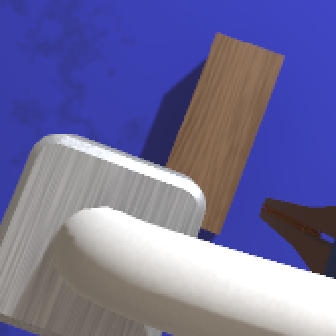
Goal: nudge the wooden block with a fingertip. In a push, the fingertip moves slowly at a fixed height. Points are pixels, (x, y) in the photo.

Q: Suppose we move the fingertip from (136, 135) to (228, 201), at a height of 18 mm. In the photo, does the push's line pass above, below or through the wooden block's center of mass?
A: Below it

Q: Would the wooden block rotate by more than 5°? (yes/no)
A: yes
